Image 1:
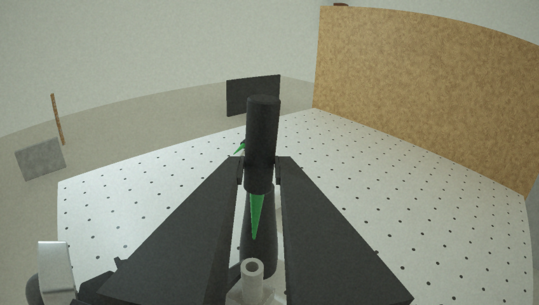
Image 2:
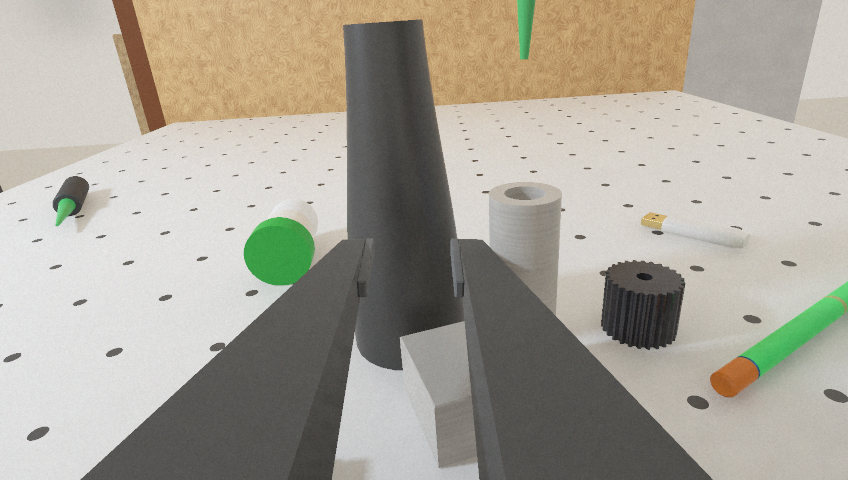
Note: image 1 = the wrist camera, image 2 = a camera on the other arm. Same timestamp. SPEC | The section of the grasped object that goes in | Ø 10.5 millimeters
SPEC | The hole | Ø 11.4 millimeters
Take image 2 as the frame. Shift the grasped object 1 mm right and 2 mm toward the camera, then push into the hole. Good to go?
Yes. It's already straight, so go ahead.

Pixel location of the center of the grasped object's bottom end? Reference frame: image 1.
(253,238)

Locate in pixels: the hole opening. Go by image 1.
(252,266)

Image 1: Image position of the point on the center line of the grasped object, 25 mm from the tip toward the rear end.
(255,214)

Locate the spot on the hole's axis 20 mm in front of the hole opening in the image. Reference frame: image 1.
(252,252)

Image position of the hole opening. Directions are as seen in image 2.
(524,193)

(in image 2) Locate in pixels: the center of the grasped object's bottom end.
(524,59)

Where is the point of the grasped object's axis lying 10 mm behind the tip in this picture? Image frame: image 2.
(525,16)

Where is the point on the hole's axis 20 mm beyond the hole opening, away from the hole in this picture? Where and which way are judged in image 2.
(526,120)

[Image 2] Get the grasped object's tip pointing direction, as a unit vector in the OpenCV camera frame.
[0.04, 0.93, 0.37]

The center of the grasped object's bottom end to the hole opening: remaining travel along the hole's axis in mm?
35 mm

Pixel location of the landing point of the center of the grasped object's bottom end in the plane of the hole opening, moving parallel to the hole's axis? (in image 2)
(522,190)

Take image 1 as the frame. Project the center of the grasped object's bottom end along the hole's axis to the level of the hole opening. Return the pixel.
(253,265)

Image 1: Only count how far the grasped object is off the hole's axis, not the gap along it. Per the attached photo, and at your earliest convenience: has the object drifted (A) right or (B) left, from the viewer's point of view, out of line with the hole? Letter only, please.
A

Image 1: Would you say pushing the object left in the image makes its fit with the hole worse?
No
